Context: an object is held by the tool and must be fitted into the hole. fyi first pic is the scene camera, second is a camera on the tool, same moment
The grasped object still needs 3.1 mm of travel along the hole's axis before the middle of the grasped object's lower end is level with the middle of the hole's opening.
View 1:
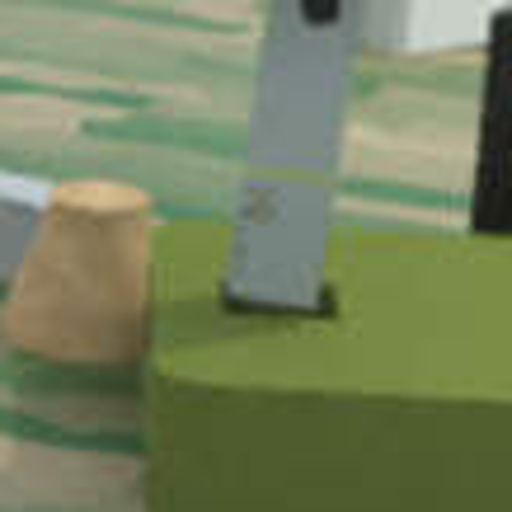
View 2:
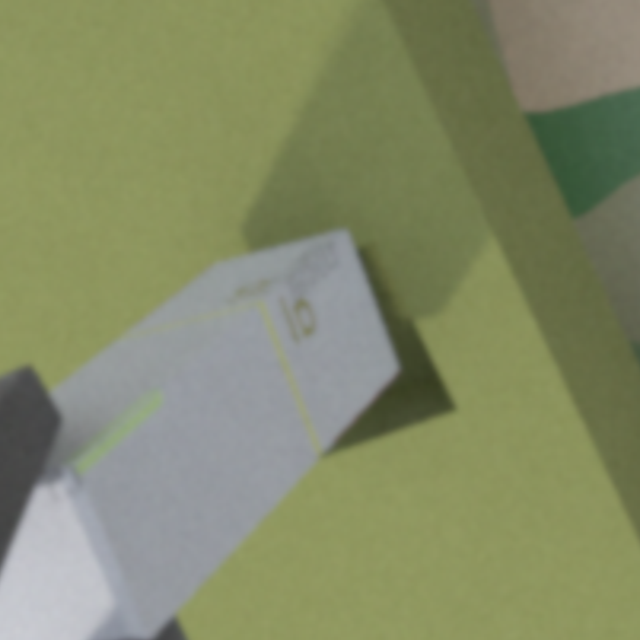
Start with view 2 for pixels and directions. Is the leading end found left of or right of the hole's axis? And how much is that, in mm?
1.1 mm left
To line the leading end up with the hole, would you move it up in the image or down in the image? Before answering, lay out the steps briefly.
Leading end at (310, 314), hole at (333, 357)
Gap along the axis ≈ 3.1 mm
Pushed straight in, it lands at (319, 301)
Its miss has a component of 55.3 px up in the image
Scale that way ≈ 9.6 px/mm
Offset = 55.3 / 9.6 = 5.8 mm
So: Down
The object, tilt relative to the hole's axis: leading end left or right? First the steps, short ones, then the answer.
Leading end at (310, 314)
50 mm back along its center line: (63, 540)
If it were straight, that would be at (122, 567)
The difference has a component of 58.4 px left
At about 12.75 px/mm, that's 58.4 / 12.75 = 4.6 mm
Its back end leans asin(4.6 / 50) = 5° that way, so its leading end points right
So: Right
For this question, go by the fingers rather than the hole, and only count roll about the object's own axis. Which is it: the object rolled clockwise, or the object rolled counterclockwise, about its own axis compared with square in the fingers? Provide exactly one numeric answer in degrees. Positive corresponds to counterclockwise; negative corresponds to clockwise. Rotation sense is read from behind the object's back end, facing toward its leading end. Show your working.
Across its leading end, its midline runs from (286, 252) to (333, 374)
Square in the fingers, that would run from (281, 254) to (338, 373)
So it's rolled about 5° clockwise
So: -5
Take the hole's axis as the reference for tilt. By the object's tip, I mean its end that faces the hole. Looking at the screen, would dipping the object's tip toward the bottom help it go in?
No
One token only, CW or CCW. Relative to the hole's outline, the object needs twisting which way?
CCW
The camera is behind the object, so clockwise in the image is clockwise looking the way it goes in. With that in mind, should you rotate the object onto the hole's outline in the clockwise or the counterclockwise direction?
Rotate it in the counterclockwise direction.
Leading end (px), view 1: (273, 290)
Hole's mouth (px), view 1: (279, 299)
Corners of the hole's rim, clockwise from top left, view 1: (219, 278), (334, 285), (340, 320), (222, 313)
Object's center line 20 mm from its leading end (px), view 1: (291, 167)
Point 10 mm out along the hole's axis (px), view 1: (283, 237)
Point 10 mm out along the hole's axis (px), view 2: (303, 400)
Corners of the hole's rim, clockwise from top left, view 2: (208, 305), (374, 241), (458, 410), (294, 467)
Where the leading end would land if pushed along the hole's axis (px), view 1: (271, 309)
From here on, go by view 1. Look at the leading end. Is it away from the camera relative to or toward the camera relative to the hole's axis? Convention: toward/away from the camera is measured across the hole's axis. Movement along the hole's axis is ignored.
Toward
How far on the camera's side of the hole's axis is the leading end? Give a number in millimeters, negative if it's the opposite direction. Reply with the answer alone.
+5.8
